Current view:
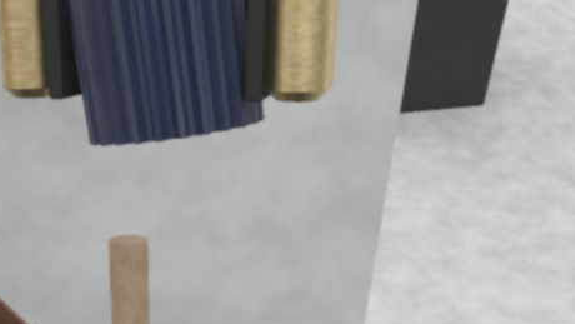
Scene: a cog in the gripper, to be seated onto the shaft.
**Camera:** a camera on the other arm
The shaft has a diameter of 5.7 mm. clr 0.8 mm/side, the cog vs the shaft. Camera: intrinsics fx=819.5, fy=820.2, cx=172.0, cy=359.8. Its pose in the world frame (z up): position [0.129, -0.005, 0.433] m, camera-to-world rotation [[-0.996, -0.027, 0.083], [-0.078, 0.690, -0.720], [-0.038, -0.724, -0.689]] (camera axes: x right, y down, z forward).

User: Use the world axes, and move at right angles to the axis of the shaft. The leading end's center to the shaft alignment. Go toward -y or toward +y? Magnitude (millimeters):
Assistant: 21.9 mm +y
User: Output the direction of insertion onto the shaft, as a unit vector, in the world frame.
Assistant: [0.00, 0.37, -0.93]
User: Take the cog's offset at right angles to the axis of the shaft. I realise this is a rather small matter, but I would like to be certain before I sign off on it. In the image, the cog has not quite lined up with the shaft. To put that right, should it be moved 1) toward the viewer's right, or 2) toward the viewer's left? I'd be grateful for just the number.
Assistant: 2
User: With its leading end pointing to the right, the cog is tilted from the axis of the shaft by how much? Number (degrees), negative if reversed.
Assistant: +7
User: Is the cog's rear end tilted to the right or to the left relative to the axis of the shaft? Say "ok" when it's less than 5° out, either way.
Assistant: left
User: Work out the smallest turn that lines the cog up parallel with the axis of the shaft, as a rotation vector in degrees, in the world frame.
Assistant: [-1, -7, -3]
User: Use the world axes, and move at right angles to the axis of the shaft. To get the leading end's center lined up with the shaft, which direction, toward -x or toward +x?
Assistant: +x
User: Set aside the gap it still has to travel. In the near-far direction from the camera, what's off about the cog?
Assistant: It's too far from the camera.
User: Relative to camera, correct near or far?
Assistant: Near
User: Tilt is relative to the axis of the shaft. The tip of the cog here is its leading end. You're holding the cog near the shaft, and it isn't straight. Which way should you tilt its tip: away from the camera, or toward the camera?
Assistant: away
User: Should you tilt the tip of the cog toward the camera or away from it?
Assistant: away
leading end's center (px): (176, 130)
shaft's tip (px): (128, 239)
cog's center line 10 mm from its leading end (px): (168, 66)
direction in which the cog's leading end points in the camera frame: [0.14, 0.93, 0.35]
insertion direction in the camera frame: [0.01, 0.93, 0.38]
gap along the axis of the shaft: 12.3 mm
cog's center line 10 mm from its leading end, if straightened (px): (176, 65)
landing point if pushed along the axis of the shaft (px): (177, 206)
